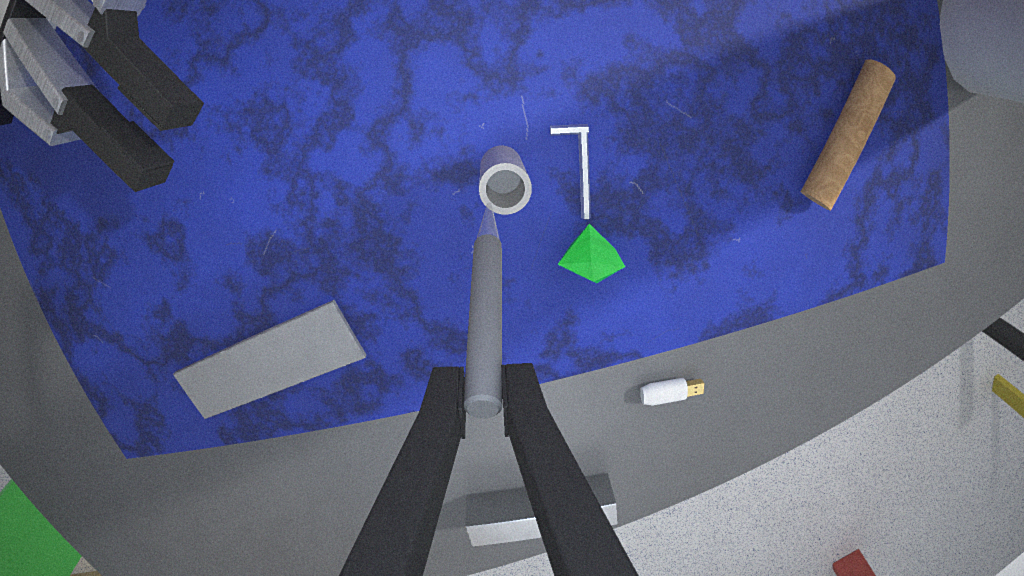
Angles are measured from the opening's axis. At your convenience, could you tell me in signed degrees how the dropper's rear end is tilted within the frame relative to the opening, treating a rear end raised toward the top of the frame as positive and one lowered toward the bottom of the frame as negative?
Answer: -17°
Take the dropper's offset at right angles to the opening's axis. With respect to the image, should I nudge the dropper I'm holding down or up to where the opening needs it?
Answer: up
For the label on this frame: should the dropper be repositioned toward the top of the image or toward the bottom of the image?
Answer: Top
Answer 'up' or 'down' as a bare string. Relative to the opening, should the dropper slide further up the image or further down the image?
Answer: up
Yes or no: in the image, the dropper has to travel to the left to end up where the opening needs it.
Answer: No
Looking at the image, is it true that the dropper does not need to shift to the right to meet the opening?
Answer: No
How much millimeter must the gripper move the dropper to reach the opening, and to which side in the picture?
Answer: 6 mm to the right
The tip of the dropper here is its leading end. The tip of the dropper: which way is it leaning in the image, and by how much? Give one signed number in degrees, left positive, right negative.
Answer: -2°
